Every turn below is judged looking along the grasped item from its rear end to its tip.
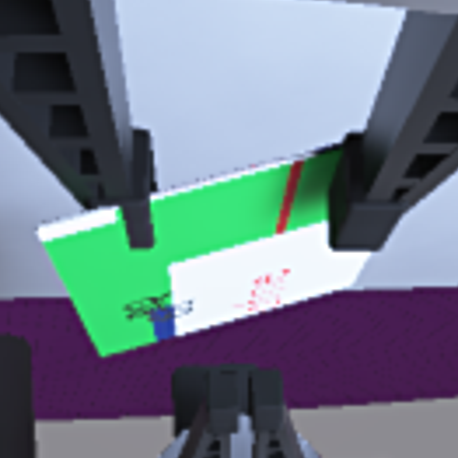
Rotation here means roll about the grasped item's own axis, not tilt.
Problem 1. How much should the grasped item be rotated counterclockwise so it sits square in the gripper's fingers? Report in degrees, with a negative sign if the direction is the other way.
-17
